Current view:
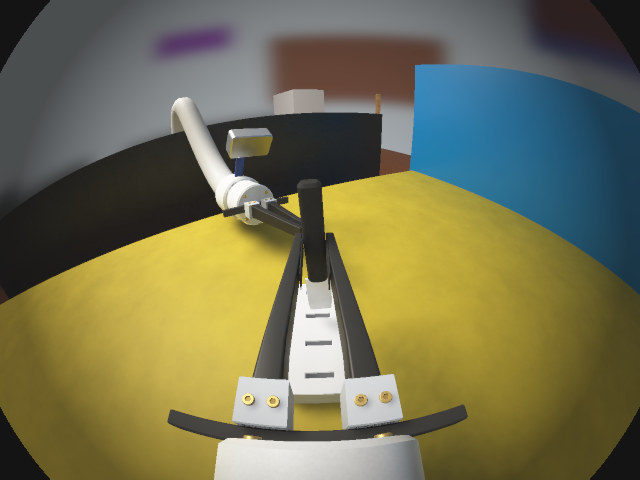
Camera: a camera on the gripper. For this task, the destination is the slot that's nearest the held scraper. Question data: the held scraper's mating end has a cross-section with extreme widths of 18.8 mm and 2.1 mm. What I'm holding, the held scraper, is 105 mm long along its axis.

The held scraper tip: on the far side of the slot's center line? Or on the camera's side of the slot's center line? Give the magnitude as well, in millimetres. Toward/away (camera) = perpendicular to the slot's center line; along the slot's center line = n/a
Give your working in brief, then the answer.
Tip at (320, 308), slot at (318, 315)
Gap along the axis ≈ 12.2 mm
Pushed straight in, it lands at (321, 317)
Its miss has a component of 2.0 px towards the camera
Scale that way ≈ 0.89 px/mm
Offset = 2.0 / 0.89 = 2.2 mm
Final answer: 2.2 mm to the camera's side
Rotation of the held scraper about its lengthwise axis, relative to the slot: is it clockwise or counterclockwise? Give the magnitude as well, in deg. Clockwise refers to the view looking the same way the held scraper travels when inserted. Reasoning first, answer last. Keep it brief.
Across its tip, its midline runs from (310, 309) to (331, 307)
Matched to the slot, that would run from (310, 308) to (331, 307)
So it's rolled about 2° counterclockwise
Final answer: 2° counterclockwise
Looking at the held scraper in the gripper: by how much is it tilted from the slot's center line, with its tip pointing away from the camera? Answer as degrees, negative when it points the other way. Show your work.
If it were straight, the held scraper would be seen about 40° from end-on
It's seen about 42° from end-on
Its back end leans 42 - 40 = 2° away from the camera, so its tip points towards the camera
Final answer: -2
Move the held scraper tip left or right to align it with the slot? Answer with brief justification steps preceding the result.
Tip at (320, 308), slot at (318, 315)
Gap along the axis ≈ 12.2 mm
Pushed straight in, it lands at (321, 317)
Its miss has a component of 3.0 px right
Scale that way ≈ 1.15 px/mm
Offset = 3.0 / 1.15 = 2.6 mm
Final answer: left
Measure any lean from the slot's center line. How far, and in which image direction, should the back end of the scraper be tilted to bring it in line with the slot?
2° to the right
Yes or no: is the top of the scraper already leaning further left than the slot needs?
yes
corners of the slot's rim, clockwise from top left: (306, 314), (329, 313), (330, 316), (306, 317)
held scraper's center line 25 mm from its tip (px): (318, 286)
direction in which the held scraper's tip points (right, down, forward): [0.07, 0.86, 0.51]
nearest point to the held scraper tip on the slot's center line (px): (317, 306)
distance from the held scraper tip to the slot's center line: 3.4 mm
